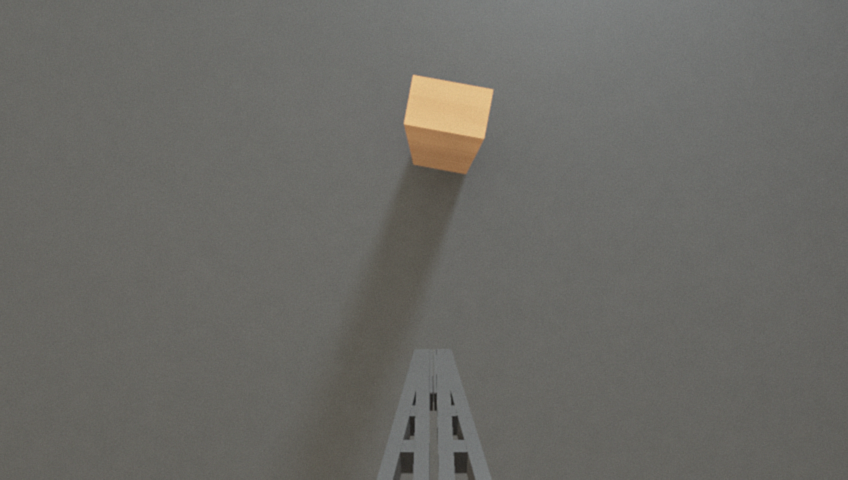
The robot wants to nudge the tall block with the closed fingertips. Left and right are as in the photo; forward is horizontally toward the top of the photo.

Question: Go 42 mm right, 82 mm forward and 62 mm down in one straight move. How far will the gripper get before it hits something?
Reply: All the way
